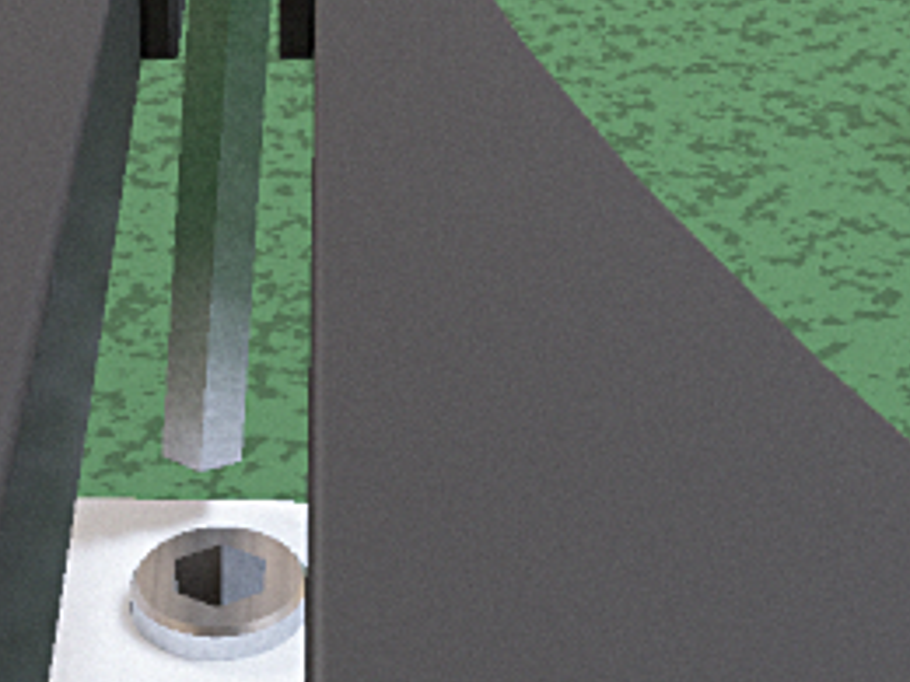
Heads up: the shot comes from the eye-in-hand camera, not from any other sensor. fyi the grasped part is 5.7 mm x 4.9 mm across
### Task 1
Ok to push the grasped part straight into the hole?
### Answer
No. Swing the grasped part's top 4° left, pivoting on its tip. Shift the grasped part 0.9 mm right and 10.4 mm towards the camera. Then slide it straight in.
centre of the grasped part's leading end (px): [202, 450]
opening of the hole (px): [219, 575]
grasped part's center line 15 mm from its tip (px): [216, 229]
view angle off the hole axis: 56°
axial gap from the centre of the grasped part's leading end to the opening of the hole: 1.6 mm
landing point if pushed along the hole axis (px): [202, 473]
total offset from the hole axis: 10.4 mm
